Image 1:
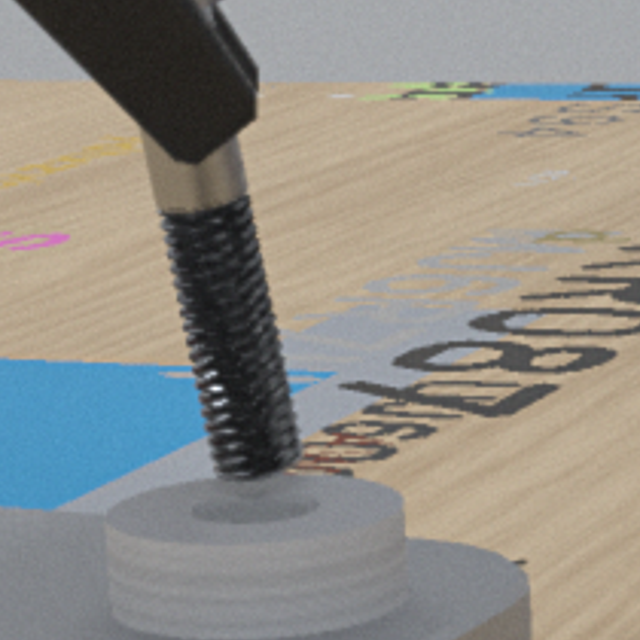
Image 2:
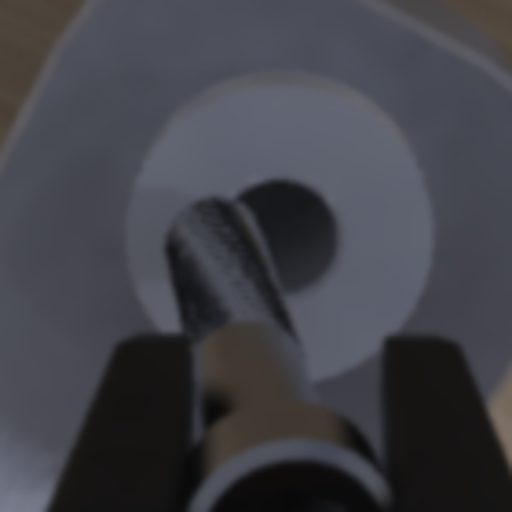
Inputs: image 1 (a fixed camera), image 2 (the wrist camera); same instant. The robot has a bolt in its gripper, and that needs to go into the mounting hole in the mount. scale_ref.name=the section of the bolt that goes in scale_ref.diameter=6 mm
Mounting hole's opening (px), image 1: (254, 507)
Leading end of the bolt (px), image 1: (259, 465)
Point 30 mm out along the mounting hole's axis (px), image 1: (226, 24)
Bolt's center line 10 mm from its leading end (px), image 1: (227, 316)
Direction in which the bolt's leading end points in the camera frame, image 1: [0.19, 0.93, 0.31]
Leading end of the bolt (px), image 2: (213, 240)
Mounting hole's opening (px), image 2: (278, 239)
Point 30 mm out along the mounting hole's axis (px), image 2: (275, 398)
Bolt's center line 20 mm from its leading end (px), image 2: (253, 389)
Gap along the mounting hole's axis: 1.8 mm
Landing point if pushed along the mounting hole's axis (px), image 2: (214, 232)
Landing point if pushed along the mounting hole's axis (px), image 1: (261, 493)
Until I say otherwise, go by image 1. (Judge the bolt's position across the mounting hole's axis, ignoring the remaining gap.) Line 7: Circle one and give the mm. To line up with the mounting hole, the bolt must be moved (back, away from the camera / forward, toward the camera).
Forward, toward the camera, 3.8 mm
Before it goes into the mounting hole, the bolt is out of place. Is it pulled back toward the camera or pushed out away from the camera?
Pushed out
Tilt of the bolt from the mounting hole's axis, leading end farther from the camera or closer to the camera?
Farther
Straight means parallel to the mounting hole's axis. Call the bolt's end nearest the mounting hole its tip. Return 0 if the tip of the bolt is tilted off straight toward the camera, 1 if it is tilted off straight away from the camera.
1
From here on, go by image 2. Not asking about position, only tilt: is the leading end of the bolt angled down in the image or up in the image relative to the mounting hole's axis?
Up
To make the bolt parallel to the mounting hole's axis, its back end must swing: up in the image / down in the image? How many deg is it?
8 degrees up
